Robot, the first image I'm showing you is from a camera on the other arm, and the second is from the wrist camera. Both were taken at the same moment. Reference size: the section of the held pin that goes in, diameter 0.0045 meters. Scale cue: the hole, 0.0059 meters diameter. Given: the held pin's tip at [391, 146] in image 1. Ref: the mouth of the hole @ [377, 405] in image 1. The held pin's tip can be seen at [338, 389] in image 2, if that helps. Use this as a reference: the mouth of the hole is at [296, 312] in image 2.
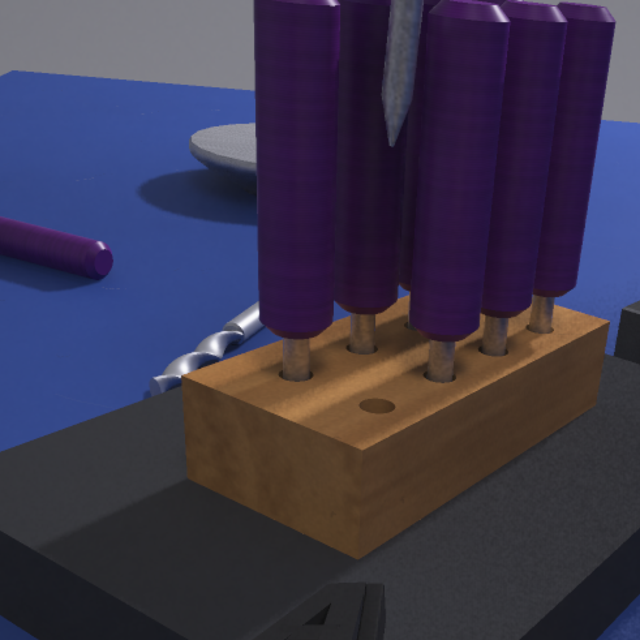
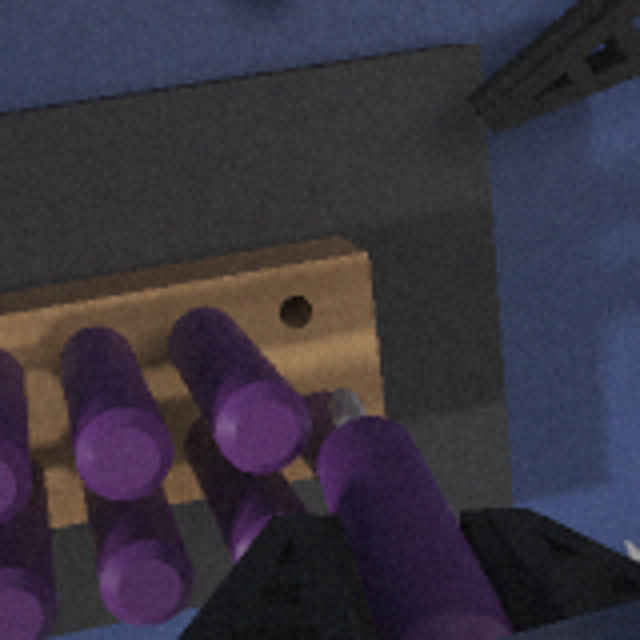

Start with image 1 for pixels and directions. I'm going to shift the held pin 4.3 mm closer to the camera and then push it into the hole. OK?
Not yet. Swing the held pin's tail end 4 deg left and 8 deg closer to the camera, pivoting on its tip. Then make that move, and push it straight in.
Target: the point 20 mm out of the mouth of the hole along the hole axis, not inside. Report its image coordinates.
[383, 287]
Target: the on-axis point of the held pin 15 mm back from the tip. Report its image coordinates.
[403, 34]
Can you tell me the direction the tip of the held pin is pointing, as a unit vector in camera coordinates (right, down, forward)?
[-0.15, 0.92, 0.37]
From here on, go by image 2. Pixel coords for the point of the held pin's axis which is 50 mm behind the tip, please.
[399, 541]
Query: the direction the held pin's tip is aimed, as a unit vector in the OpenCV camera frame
[-0.04, -0.34, 0.94]
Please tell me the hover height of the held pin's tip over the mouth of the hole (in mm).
40.0 mm
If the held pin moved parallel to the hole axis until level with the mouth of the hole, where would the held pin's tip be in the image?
[277, 329]
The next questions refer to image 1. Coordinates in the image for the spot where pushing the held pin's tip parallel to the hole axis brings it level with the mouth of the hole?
[379, 395]
